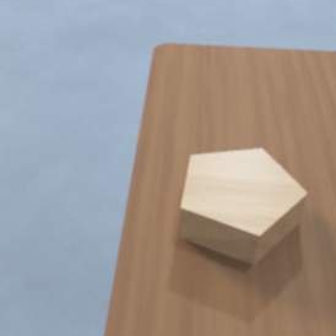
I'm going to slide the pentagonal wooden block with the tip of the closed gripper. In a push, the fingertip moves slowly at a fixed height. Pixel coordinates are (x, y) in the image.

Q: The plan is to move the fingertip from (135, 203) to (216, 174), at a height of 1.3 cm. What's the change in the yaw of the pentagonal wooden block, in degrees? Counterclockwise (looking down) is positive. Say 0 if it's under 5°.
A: -28
